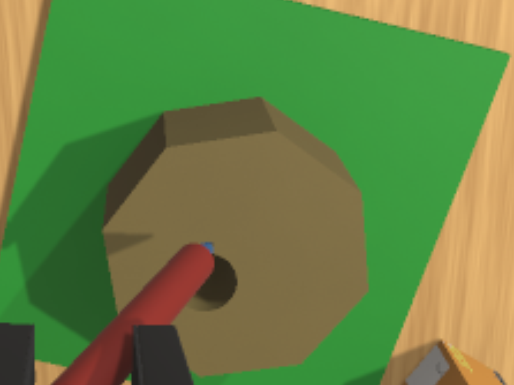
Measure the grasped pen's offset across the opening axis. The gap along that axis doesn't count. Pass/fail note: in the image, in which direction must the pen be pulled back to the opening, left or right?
Left
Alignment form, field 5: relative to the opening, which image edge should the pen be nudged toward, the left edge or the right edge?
Left edge
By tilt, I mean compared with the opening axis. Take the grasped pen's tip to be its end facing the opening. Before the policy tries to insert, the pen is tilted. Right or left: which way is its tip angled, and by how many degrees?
Right, 19 degrees
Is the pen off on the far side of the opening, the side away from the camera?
No
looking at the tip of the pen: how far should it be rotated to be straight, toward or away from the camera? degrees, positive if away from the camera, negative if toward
-6°
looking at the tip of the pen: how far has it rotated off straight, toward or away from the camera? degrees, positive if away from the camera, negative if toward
+6°
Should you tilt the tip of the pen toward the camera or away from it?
toward
